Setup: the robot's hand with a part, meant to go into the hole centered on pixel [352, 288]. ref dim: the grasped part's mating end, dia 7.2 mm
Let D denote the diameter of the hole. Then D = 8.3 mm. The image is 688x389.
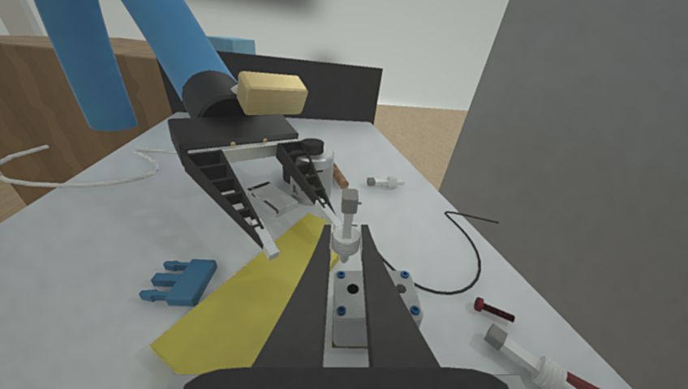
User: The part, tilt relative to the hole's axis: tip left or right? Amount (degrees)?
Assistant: left, 3°
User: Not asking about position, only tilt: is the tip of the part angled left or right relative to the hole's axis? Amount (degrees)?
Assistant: left, 3°
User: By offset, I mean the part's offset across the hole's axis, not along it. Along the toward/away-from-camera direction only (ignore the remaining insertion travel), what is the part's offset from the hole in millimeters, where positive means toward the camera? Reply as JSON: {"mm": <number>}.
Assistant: {"mm": -14.9}
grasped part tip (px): [343, 261]
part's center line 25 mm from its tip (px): [346, 236]
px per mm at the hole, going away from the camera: 1.2
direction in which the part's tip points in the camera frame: [-0.07, 0.84, 0.54]
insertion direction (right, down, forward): [-0.03, 0.84, 0.54]
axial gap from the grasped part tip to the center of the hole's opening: 10.3 mm
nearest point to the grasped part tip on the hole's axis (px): [353, 279]
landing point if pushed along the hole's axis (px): [343, 271]
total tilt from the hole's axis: 3°
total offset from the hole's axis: 16.6 mm
